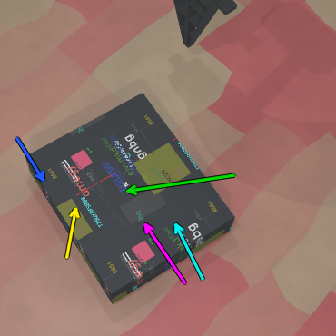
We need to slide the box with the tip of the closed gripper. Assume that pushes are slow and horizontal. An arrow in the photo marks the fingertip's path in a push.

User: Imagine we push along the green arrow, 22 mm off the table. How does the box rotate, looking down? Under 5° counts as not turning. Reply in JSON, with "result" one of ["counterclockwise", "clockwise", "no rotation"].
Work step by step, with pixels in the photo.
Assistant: The push goes from (233, 175) to (128, 190).
In the photo, it goes mostly left.
The center of mass is at (128, 193).
The push's line passes through the center of mass.
Pushing left, through the center of mass, slides it with almost no turn.
Answer: {"result": "no rotation"}
